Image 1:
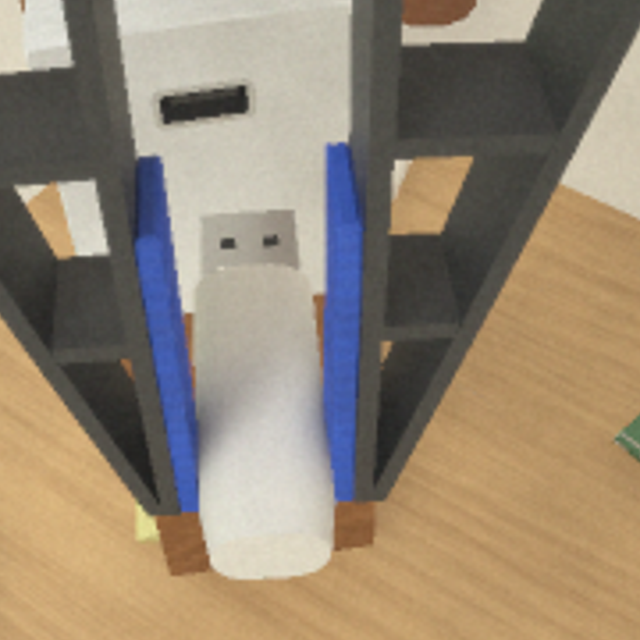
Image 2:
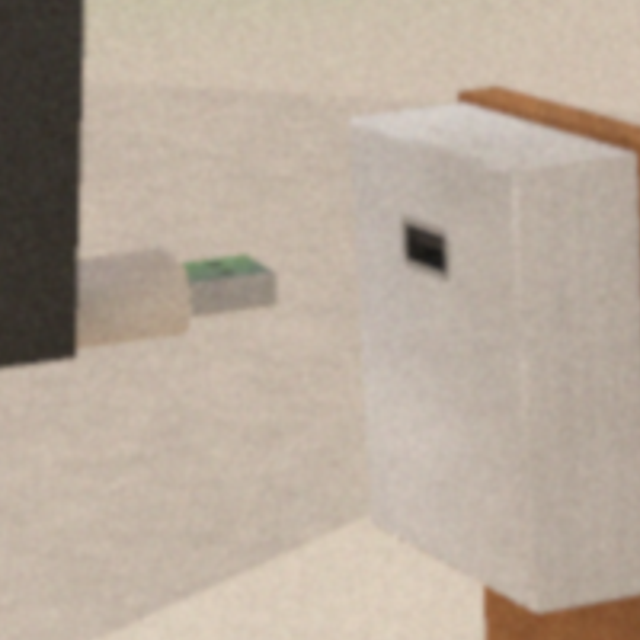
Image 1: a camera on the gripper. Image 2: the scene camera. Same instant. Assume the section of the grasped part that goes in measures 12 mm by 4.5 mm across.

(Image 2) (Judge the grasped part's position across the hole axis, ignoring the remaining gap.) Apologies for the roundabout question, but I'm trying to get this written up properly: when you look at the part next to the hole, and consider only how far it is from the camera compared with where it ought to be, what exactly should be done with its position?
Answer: Move it farther from the camera
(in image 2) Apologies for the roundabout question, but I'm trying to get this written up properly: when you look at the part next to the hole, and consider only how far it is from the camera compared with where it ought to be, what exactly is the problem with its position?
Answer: It's too close to the camera
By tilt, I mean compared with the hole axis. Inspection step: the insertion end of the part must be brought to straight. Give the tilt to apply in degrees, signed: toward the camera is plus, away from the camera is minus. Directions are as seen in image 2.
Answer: -5°
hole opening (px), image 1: [204, 104]
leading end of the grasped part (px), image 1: [247, 223]
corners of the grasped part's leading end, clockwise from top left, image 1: [199, 213], [294, 207], [295, 232], [202, 238]
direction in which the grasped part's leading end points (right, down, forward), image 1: [-0.07, -0.80, 0.59]
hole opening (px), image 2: [425, 248]
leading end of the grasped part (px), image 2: [262, 279]
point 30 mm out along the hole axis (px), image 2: [219, 278]
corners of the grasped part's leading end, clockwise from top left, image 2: [247, 253], [276, 272], [278, 305], [248, 286]
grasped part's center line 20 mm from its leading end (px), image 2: [116, 298]
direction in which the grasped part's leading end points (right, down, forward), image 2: [0.95, -0.12, 0.29]
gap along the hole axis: 25.2 mm
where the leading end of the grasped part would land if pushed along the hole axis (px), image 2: [435, 253]
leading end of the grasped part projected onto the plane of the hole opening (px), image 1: [225, 103]
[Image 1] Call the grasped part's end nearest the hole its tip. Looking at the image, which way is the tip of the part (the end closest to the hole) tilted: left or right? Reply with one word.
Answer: right
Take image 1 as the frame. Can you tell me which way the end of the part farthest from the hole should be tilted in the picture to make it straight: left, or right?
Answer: Right
